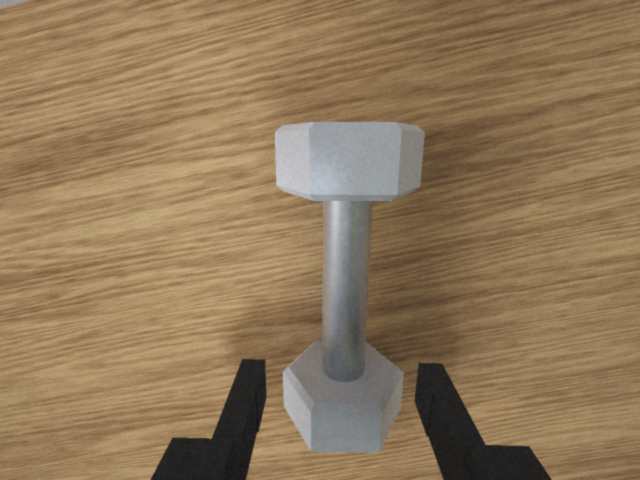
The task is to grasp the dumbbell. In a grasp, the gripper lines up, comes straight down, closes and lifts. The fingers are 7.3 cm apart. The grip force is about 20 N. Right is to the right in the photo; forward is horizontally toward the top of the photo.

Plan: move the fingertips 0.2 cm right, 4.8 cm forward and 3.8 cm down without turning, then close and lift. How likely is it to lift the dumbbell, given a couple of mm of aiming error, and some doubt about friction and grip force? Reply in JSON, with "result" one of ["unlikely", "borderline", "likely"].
{"result": "likely"}

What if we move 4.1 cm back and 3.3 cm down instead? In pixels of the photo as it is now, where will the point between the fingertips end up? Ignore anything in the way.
(337, 399)

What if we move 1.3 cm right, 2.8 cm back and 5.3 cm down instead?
(356, 361)
